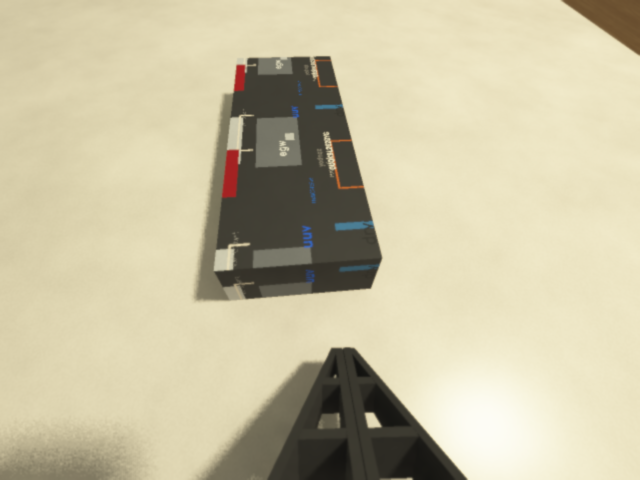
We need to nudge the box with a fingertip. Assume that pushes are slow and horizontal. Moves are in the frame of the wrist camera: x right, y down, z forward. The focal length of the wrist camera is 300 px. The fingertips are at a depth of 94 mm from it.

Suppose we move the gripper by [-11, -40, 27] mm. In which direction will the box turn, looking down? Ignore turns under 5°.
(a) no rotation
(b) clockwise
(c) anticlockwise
a

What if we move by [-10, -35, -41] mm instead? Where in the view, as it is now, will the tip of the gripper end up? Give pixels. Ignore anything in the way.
[300, 251]

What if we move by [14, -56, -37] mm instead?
[428, 137]
